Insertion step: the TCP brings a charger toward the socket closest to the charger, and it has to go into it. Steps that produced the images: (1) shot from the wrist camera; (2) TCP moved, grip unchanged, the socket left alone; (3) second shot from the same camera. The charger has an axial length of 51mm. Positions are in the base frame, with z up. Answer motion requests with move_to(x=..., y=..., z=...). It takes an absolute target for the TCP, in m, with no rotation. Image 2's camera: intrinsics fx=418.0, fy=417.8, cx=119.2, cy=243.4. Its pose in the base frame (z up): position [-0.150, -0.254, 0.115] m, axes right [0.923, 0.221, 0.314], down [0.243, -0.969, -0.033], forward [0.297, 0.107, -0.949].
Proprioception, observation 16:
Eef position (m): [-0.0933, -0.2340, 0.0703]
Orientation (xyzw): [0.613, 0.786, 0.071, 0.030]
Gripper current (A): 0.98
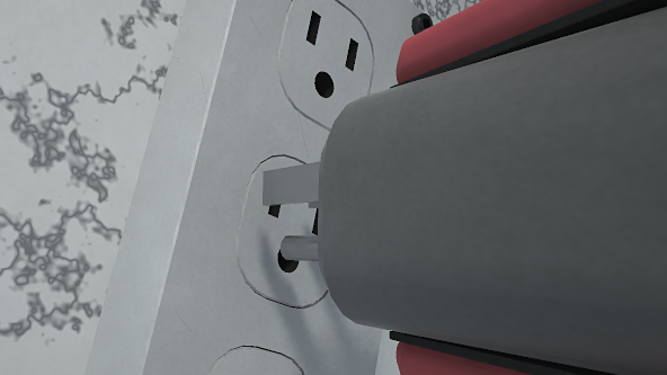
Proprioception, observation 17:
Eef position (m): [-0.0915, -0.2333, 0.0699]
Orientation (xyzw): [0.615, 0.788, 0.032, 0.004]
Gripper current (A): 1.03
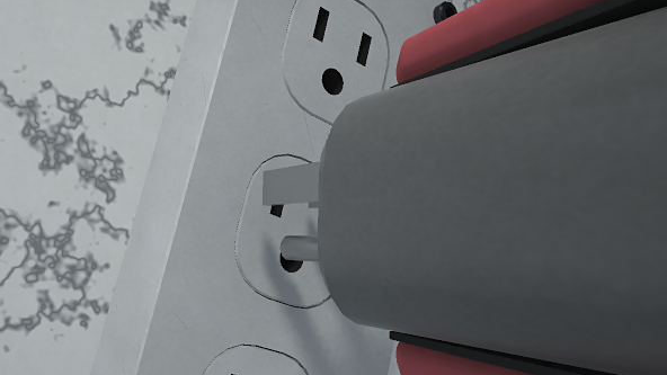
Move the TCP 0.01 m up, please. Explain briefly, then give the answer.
Now at [-0.0915, -0.2333, 0.0699]
Move by [0.0000, 0.0000, 0.0100]
x: -0.0915 + 0.0000 = -0.0915
y: -0.2333 + 0.0000 = -0.2333
z: 0.0699 + 0.0100 = 0.0799
So: move_to(x=-0.0915, y=-0.2333, z=0.0799)
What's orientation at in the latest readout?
[0.615, 0.788, 0.032, 0.004]
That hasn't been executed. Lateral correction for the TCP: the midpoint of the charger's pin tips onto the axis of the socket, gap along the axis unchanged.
move_to(x=-0.0842, y=-0.2339, z=0.0699)
